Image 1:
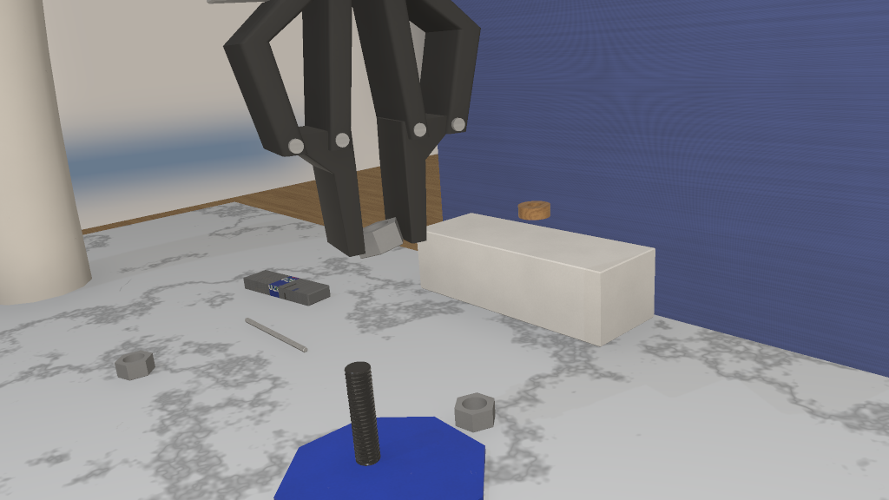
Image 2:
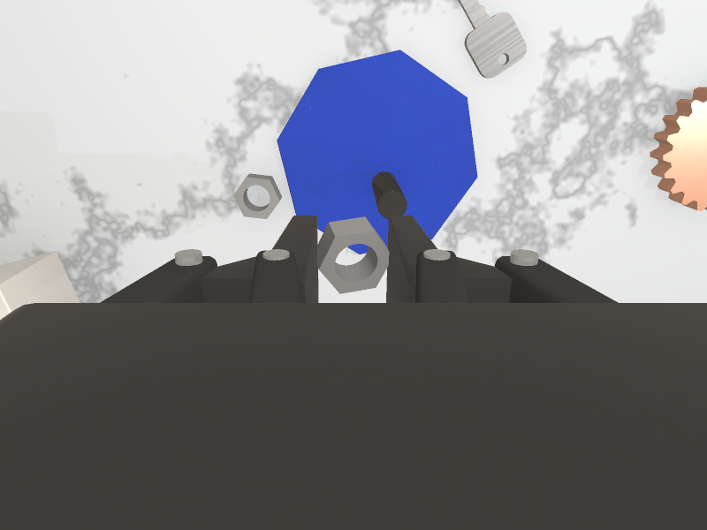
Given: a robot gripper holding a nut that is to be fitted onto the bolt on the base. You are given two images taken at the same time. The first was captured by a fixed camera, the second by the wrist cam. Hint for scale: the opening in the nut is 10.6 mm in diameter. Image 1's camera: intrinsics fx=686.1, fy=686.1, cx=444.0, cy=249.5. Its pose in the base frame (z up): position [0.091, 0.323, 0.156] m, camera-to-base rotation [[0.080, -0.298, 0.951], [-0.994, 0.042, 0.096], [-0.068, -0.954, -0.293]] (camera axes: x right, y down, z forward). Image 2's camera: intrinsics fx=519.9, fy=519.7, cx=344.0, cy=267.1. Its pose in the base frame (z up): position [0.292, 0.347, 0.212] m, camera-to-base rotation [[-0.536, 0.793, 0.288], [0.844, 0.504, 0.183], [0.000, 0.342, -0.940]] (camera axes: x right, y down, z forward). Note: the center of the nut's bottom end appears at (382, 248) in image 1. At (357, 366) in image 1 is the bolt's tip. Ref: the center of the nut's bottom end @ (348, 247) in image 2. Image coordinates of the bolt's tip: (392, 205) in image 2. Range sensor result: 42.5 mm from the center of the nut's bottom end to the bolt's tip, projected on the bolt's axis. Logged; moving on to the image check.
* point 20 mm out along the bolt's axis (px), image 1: (351, 316)
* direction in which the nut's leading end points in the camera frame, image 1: [0.34, 0.92, 0.22]
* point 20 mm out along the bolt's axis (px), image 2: (398, 221)
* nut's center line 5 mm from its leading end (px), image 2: (353, 256)
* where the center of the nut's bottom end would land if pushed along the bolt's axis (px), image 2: (347, 208)
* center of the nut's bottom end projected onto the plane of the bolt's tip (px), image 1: (393, 355)
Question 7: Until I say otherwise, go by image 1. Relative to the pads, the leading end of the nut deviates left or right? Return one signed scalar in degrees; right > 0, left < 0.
12
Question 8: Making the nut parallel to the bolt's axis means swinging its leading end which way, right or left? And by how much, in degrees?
15° left
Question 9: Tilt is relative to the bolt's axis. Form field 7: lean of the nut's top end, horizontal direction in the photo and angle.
Left, 15°
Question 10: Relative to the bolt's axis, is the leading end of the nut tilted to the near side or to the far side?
near side
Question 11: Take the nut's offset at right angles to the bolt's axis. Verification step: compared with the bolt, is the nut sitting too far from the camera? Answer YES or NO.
YES
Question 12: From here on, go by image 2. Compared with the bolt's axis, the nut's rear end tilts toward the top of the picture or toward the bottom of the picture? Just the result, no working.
down
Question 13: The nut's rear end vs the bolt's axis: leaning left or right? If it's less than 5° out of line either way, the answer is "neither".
right
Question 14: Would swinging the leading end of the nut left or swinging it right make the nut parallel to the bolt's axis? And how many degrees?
12° right
